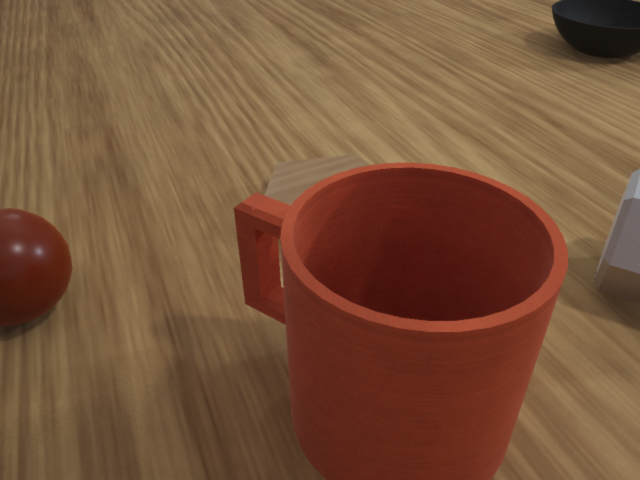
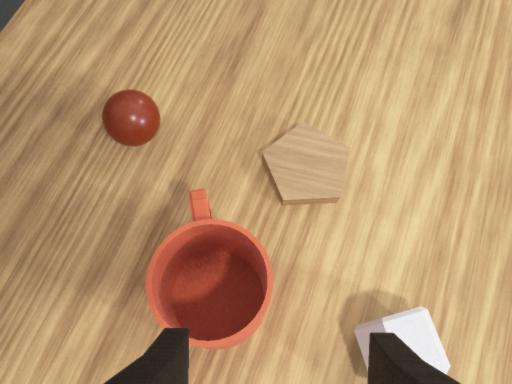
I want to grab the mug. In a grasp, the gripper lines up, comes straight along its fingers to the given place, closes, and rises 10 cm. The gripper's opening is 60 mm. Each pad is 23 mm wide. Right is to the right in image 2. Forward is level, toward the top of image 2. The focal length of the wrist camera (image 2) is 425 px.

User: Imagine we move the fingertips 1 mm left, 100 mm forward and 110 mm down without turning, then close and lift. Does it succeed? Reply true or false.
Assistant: false

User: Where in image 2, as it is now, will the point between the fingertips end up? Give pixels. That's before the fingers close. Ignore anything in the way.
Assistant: [262, 198]

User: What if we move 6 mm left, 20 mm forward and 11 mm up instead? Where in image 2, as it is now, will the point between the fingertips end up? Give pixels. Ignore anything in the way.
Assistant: [261, 296]

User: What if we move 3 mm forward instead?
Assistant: [278, 353]

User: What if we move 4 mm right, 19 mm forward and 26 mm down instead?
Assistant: [282, 312]

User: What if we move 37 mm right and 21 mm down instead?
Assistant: [373, 362]

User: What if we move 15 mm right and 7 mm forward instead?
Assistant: [321, 342]

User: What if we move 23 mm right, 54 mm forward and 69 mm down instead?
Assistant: [312, 252]
